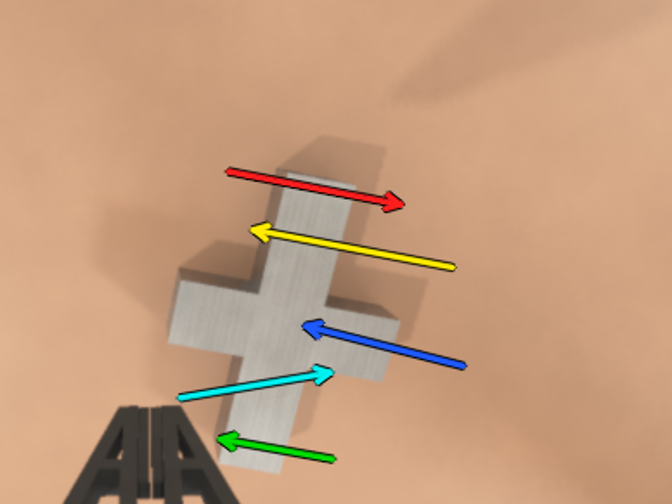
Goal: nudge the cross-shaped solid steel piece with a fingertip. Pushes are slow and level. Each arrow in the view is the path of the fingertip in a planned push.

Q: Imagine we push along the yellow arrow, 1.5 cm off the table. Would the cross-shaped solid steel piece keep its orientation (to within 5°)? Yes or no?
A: No
